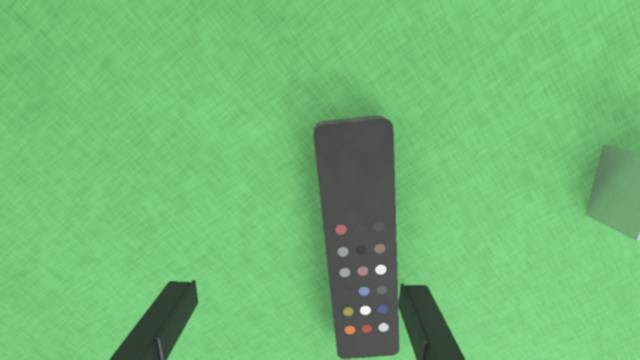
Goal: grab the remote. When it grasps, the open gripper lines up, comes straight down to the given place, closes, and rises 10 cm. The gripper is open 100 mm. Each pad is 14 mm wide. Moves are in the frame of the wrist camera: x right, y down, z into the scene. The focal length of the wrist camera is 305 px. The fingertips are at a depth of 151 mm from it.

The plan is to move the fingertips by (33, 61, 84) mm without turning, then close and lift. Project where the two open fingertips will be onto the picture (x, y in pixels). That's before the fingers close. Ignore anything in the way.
(284, 330) and (414, 332)

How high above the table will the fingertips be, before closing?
6 mm

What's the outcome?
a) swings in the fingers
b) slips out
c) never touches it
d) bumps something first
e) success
e
